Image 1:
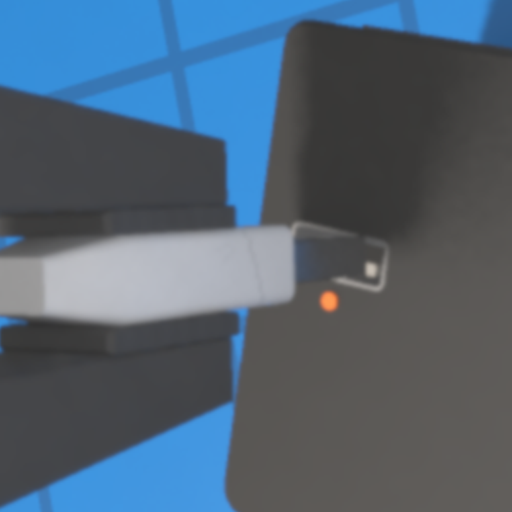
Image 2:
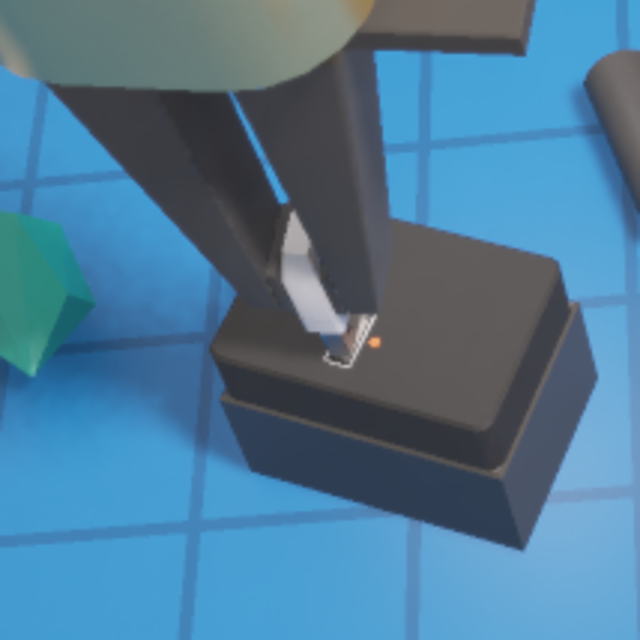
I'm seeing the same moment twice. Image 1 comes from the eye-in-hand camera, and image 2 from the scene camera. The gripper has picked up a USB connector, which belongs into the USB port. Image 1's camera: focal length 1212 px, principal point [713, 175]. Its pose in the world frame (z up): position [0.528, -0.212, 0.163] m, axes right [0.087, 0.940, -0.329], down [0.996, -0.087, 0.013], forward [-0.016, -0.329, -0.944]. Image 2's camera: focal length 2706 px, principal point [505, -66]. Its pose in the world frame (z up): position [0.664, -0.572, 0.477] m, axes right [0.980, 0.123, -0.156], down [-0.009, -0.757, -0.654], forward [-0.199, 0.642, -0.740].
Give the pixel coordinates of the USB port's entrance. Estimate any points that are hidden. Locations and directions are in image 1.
[337, 255]
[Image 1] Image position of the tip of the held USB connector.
[326, 255]
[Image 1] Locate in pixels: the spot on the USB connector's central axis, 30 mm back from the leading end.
[93, 278]
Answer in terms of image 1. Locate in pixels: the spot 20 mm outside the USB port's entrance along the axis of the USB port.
[213, 270]
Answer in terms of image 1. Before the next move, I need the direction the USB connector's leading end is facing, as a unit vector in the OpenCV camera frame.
[0.42, -0.01, 0.91]
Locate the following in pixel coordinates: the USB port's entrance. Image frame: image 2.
[350, 336]
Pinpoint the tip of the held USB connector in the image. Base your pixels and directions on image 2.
[347, 329]
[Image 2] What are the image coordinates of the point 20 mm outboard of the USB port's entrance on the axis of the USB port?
[329, 278]
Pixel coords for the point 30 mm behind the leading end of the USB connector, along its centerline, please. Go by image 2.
[310, 253]
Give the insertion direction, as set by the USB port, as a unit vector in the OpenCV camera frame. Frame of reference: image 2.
[0.16, 0.65, 0.74]
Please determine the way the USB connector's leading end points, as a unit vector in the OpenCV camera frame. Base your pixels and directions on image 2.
[0.18, 0.58, 0.80]
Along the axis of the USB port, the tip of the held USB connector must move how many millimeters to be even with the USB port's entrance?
2.2 mm
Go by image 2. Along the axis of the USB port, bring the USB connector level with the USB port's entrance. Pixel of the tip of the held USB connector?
[349, 335]
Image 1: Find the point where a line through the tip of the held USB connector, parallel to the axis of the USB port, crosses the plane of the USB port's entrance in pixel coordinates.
[338, 254]
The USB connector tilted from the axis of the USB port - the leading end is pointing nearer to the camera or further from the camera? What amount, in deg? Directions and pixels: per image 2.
Further, 5 deg
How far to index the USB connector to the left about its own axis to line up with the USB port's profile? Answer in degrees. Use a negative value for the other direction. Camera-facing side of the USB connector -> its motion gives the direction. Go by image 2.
12
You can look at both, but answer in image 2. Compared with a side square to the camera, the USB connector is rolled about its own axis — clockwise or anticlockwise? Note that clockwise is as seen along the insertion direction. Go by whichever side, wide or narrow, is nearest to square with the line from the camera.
Clockwise
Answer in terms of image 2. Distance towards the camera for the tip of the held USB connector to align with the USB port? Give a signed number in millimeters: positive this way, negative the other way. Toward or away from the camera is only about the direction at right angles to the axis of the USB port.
0.2
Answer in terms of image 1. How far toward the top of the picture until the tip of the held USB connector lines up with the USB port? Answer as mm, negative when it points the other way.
-0.2
